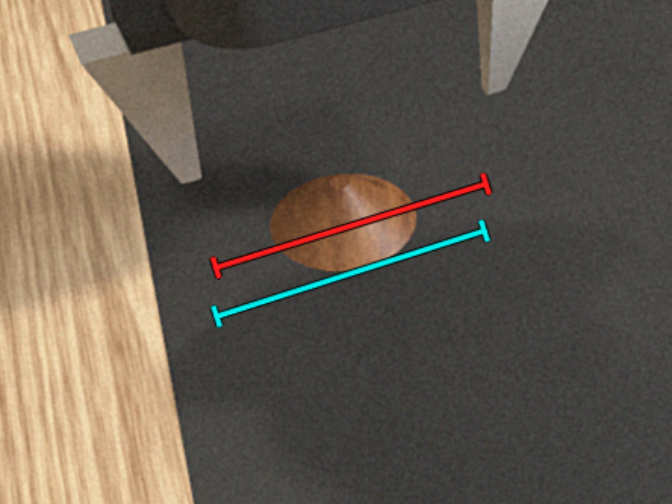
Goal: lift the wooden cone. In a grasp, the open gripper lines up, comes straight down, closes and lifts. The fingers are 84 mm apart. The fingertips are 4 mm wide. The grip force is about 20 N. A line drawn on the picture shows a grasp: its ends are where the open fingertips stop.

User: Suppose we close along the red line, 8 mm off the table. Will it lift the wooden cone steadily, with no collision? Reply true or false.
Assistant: false
